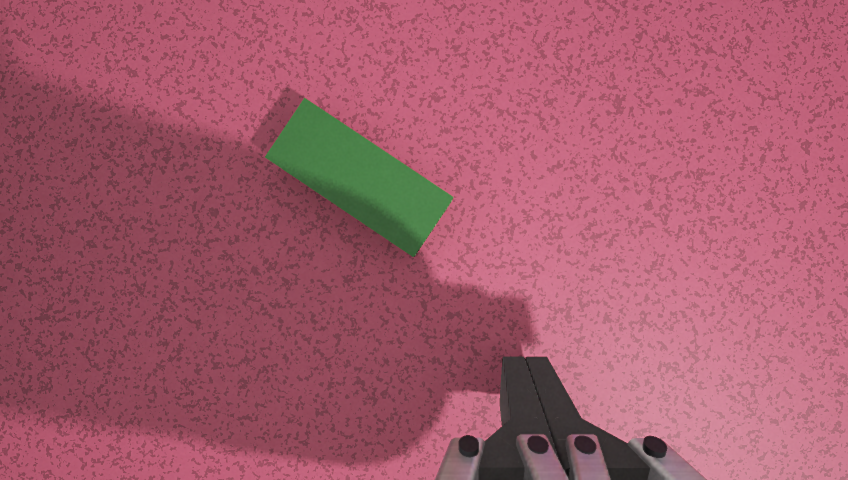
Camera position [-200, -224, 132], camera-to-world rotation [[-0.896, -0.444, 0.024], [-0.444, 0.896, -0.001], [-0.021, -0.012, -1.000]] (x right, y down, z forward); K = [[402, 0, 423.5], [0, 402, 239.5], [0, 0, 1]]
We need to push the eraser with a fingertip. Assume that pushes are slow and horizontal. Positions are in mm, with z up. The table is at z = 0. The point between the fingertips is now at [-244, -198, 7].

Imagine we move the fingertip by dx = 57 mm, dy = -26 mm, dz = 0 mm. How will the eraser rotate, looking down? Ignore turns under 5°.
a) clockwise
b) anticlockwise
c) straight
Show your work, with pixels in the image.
The push goes from [522, 381] to [396, 223].
In the image, it goes mostly up.
The center of mass is at [362, 180].
The push's line passes through the center of mass.
Pushing up, through the center of mass, slides it with almost no turn.
Answer: c

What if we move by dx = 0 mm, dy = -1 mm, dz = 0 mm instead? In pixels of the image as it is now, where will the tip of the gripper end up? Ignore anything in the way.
[524, 376]
